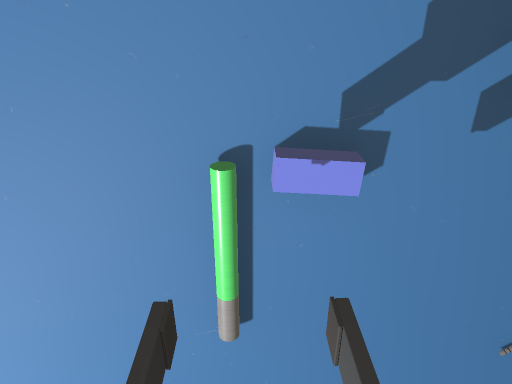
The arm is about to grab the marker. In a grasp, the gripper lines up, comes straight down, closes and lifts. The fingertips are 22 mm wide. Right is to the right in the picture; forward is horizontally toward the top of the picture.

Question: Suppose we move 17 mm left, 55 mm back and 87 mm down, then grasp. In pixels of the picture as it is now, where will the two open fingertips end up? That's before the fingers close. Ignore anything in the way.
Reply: [181, 285] and [274, 284]

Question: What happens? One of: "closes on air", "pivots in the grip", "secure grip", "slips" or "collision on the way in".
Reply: secure grip

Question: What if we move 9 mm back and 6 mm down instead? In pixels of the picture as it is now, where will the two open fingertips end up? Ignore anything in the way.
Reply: [179, 323] and [323, 320]

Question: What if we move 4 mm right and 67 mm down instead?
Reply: [202, 235] and [312, 233]

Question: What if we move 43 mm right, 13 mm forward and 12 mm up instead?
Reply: [275, 315] and [444, 311]
